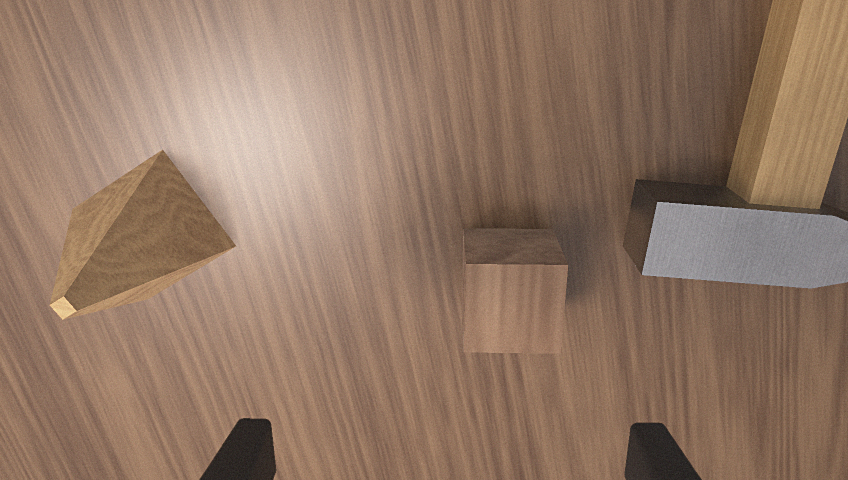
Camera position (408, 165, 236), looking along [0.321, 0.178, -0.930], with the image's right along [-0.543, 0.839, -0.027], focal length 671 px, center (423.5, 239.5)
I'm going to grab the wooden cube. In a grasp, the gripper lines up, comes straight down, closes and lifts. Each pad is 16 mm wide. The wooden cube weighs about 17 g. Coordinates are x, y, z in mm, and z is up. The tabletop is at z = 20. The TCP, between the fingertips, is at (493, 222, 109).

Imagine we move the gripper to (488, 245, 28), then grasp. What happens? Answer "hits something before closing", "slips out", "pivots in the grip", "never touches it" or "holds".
holds

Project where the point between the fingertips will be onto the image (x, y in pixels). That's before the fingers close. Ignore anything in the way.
(508, 318)
